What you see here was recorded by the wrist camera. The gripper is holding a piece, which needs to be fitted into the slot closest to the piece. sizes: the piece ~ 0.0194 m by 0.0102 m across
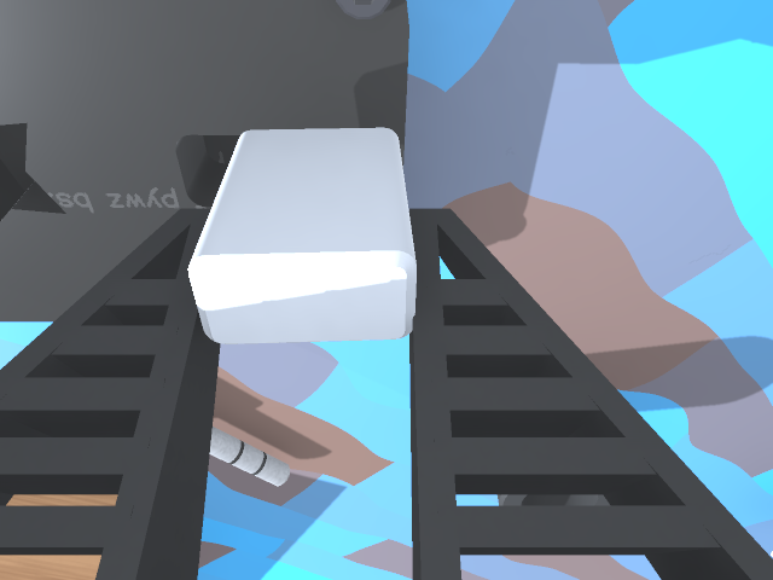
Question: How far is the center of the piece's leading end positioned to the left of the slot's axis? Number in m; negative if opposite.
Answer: -0.0082

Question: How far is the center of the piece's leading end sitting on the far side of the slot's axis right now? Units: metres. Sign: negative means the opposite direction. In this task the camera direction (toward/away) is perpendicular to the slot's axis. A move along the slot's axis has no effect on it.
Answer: -0.0091

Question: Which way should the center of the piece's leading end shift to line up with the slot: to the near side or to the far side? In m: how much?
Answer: 0.0091 m to the far side

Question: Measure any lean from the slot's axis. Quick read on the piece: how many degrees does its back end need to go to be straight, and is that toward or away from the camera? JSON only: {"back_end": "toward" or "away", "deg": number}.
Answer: {"back_end": "away", "deg": 4}

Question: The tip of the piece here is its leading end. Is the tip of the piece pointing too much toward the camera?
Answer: No

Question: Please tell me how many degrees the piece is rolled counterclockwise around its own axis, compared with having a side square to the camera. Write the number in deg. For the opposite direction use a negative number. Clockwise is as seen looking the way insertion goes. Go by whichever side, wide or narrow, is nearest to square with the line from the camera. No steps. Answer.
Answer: 10
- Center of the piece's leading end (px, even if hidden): (321, 164)
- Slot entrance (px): (254, 173)
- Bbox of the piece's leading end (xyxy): [246, 131, 390, 195]
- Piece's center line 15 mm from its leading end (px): (314, 228)
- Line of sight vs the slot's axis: 33°
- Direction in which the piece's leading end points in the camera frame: [-0.04, -0.62, 0.78]
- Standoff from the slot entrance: 0.0082 m
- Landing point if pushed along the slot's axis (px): (325, 134)
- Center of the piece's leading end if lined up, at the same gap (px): (244, 205)
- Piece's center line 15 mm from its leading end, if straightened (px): (310, 236)
